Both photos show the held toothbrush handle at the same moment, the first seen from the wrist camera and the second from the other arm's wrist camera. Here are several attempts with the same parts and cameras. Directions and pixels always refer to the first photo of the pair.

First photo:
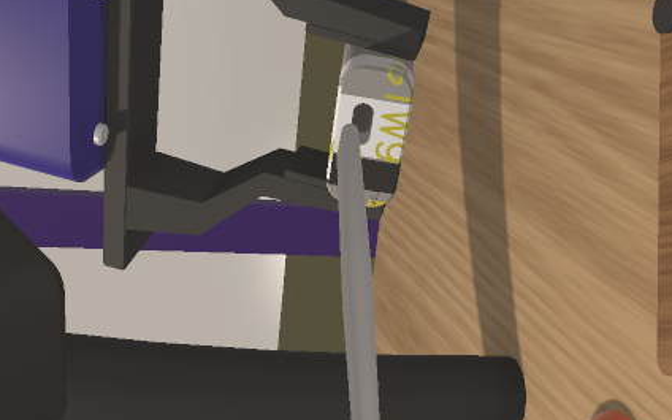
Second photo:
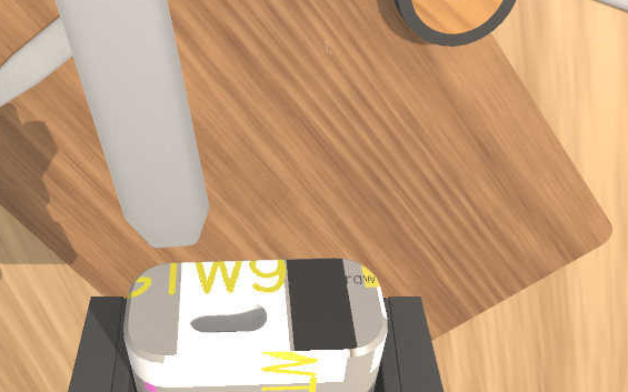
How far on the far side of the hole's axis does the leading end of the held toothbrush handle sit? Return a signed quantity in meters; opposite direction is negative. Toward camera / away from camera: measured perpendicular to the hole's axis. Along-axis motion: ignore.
-0.0050
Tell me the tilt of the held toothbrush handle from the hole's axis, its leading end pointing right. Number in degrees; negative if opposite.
-4
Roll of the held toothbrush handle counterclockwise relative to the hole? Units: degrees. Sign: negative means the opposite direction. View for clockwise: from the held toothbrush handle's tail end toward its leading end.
-2
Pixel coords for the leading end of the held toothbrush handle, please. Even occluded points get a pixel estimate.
(347, 137)
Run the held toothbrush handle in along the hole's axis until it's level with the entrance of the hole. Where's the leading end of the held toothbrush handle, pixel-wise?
(351, 100)

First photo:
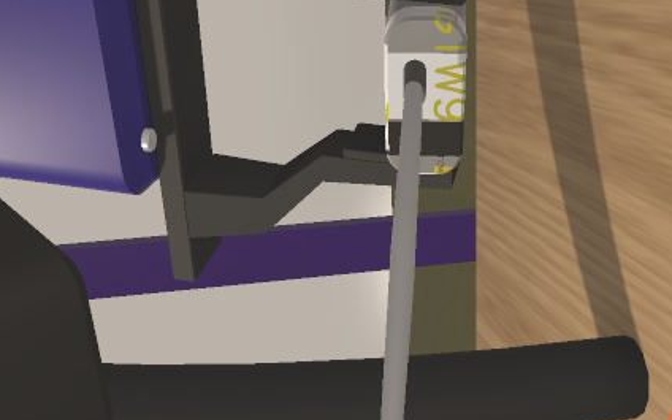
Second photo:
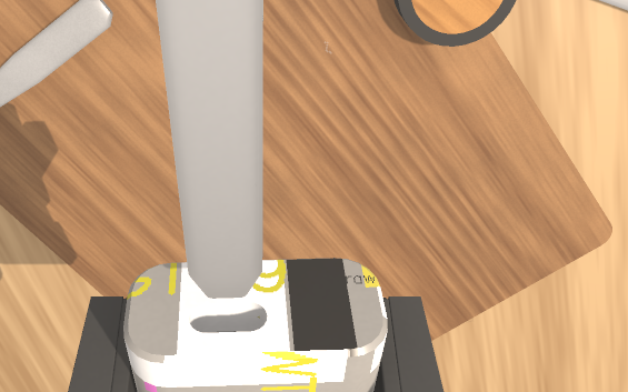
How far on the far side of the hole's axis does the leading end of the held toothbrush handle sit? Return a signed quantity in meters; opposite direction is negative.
0.0000
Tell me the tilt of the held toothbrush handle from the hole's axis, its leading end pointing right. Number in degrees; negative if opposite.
0
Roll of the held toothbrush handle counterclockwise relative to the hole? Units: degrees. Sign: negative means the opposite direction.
0
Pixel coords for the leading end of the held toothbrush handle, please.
(414, 94)
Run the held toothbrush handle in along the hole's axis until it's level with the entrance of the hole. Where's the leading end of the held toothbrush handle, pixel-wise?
(414, 83)

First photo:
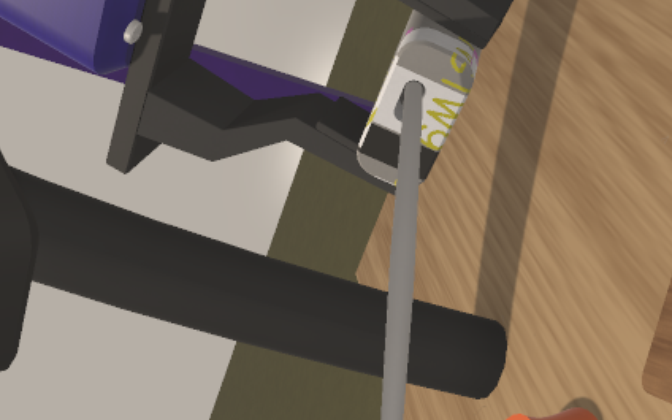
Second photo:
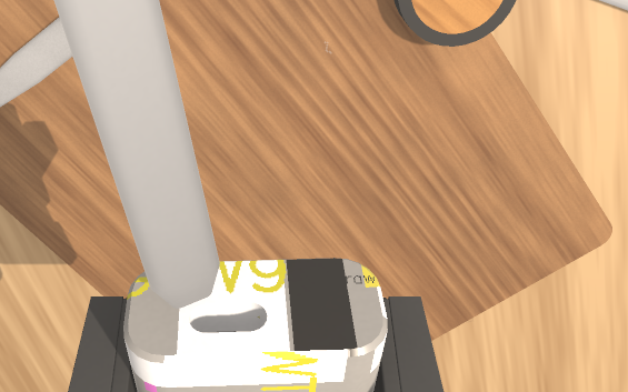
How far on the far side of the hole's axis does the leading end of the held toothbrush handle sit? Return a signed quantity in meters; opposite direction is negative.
-0.0042
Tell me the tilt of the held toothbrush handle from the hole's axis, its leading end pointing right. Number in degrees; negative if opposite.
-6
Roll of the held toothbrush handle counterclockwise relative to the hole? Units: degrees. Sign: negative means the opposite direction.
22
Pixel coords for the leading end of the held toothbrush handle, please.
(414, 94)
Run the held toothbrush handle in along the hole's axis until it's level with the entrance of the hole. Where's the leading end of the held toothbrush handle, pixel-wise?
(417, 84)

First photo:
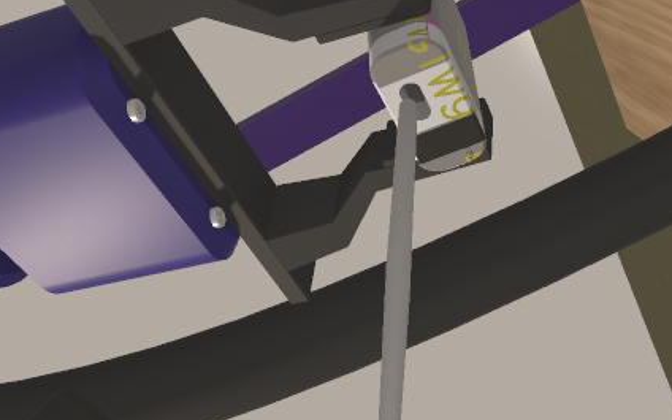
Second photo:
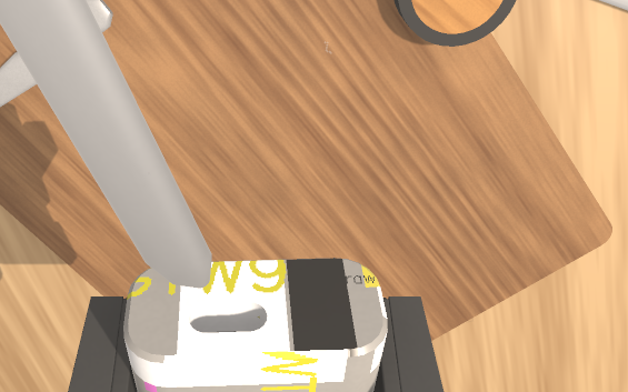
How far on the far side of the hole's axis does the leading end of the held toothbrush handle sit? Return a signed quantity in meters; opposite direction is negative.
-0.0038
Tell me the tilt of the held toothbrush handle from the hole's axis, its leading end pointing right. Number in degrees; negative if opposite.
4
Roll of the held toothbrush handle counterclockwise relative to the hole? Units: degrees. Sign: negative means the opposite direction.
-23
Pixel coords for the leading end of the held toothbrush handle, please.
(408, 111)
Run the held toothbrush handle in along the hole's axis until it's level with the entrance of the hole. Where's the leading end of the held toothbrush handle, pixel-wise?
(405, 87)
